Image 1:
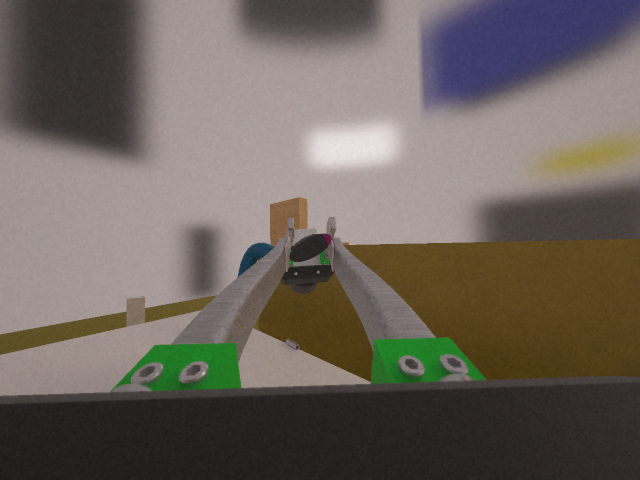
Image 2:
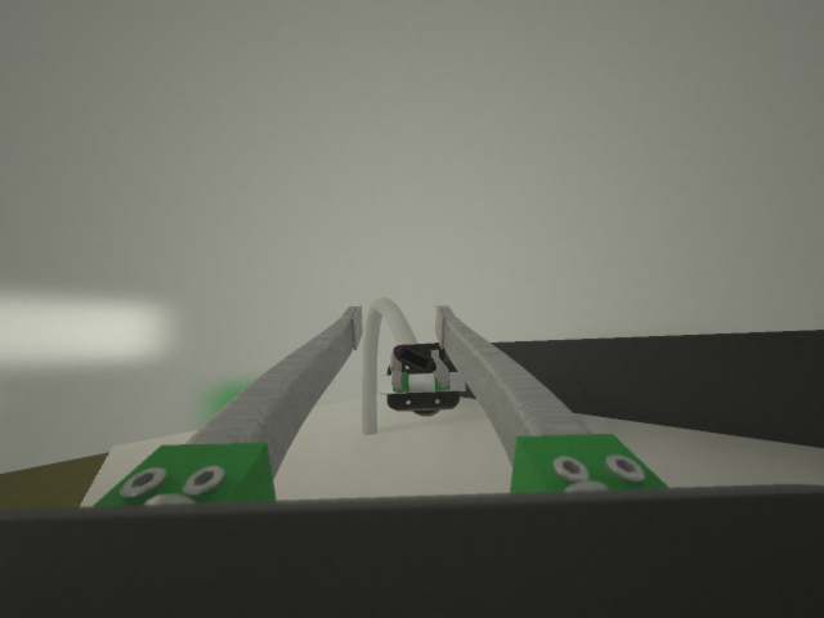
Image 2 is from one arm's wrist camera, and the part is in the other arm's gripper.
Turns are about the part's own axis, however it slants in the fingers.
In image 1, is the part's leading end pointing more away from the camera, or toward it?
Away
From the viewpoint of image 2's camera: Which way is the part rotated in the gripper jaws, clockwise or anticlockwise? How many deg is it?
28.3° clockwise
